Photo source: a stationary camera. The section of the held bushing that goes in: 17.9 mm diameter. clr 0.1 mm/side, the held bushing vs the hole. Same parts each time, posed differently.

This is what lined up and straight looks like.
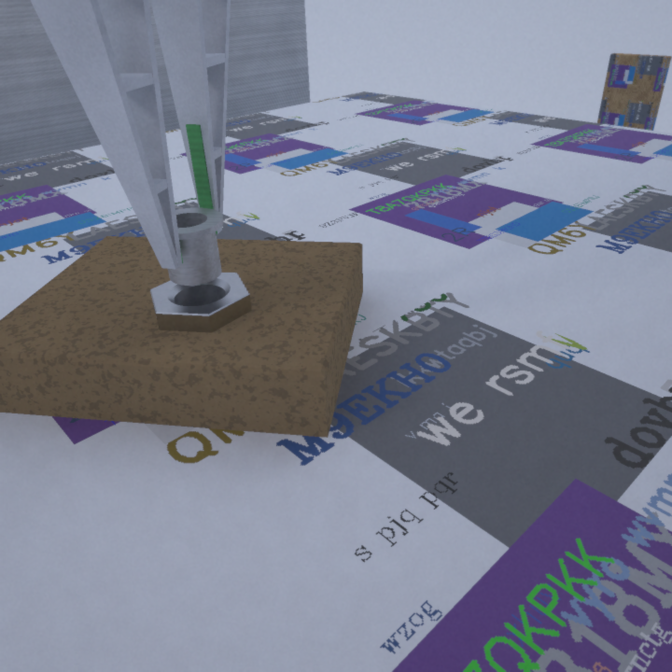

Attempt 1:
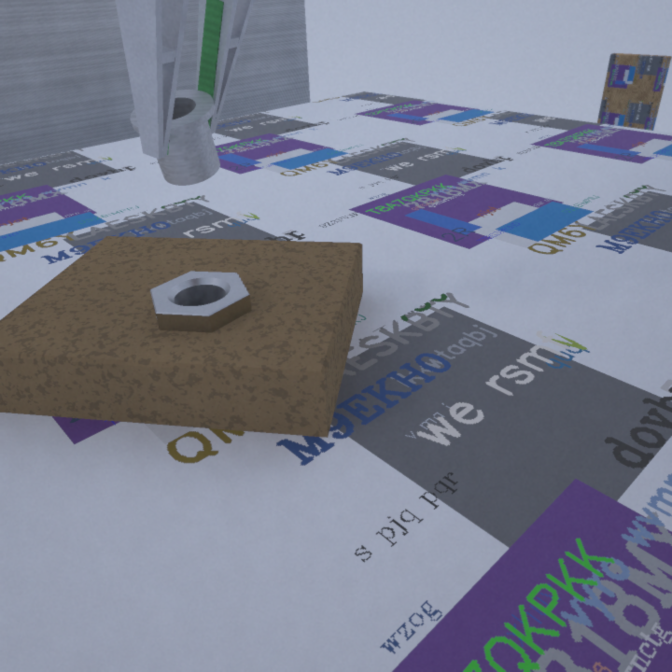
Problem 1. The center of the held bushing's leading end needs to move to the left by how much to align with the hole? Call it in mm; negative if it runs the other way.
4.6
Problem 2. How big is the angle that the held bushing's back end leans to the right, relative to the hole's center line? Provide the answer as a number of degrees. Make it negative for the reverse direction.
-8

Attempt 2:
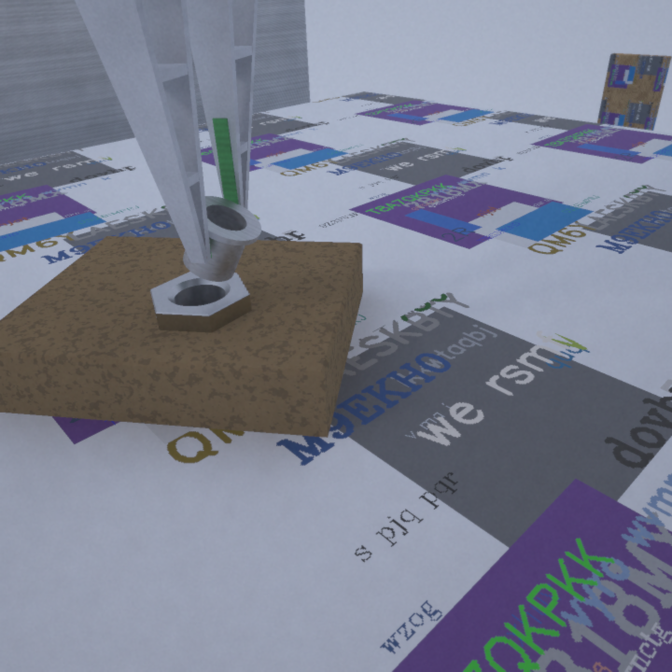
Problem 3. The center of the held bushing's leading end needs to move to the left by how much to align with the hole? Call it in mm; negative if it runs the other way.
4.9
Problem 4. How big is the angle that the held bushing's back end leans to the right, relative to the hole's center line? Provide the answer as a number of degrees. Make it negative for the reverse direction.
23

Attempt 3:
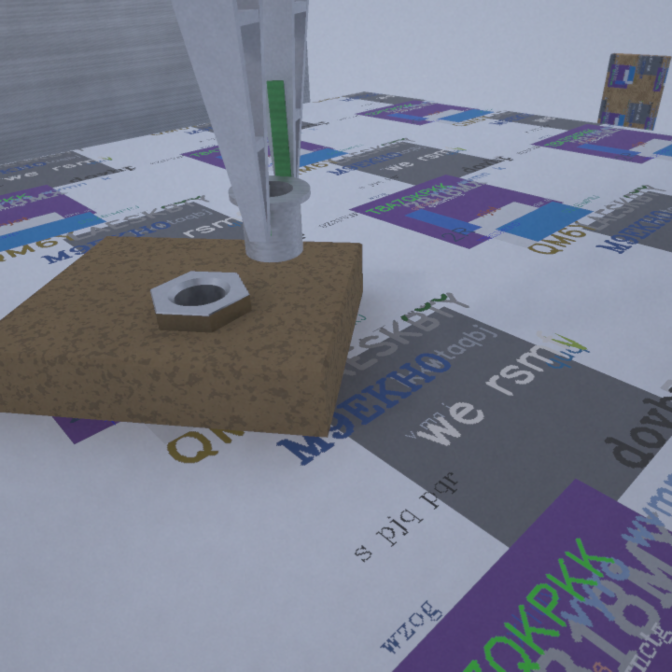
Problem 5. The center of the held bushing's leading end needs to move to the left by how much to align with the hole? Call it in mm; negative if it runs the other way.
26.5
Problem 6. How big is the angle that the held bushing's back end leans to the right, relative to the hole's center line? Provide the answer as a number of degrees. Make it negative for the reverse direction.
1

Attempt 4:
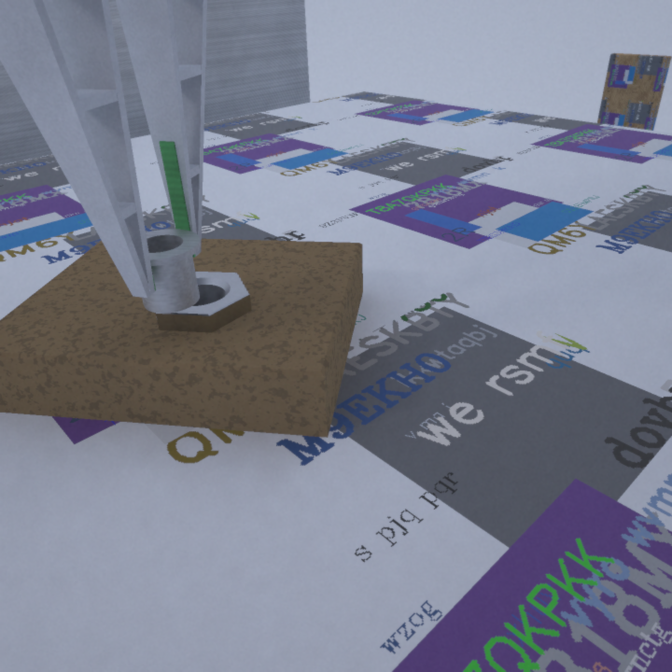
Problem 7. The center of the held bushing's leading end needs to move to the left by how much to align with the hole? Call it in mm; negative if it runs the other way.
-9.3
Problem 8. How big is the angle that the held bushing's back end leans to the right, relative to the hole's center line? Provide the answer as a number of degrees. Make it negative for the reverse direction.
0

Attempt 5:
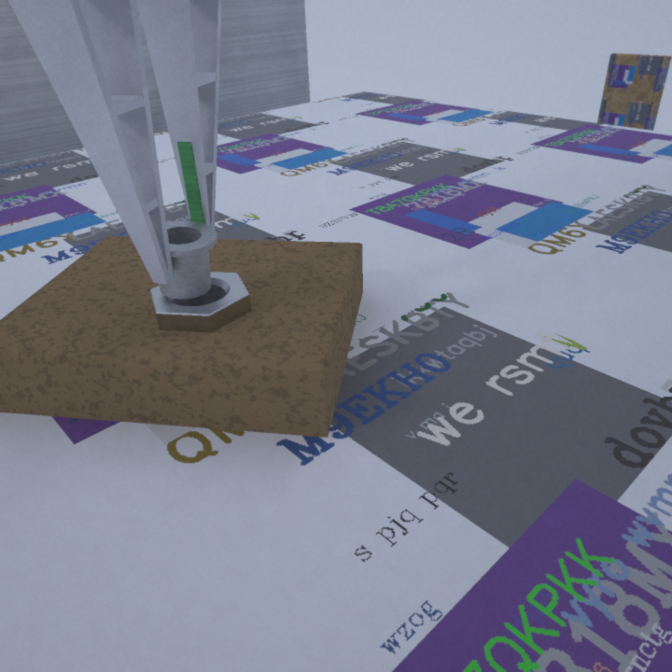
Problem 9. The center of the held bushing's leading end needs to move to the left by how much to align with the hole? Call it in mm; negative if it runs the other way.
-4.3
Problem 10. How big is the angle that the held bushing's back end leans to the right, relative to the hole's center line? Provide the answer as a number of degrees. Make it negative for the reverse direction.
5

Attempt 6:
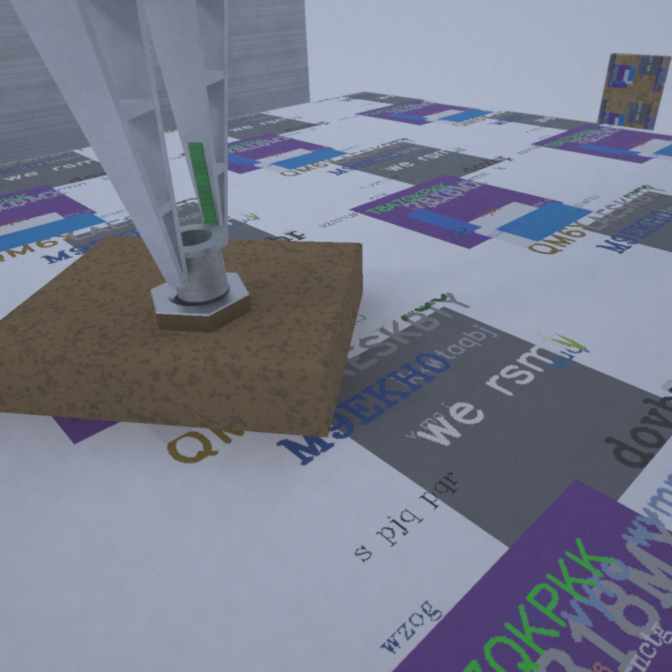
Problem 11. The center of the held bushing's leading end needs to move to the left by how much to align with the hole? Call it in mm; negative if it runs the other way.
1.5
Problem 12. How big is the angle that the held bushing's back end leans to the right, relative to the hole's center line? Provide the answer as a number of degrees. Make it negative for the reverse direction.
-2

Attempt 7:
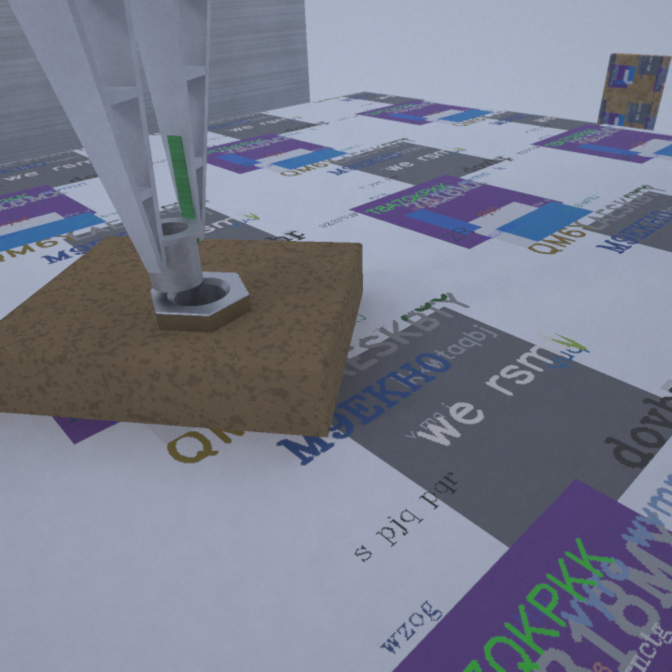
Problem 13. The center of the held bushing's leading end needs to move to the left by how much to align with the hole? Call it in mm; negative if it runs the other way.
-6.6
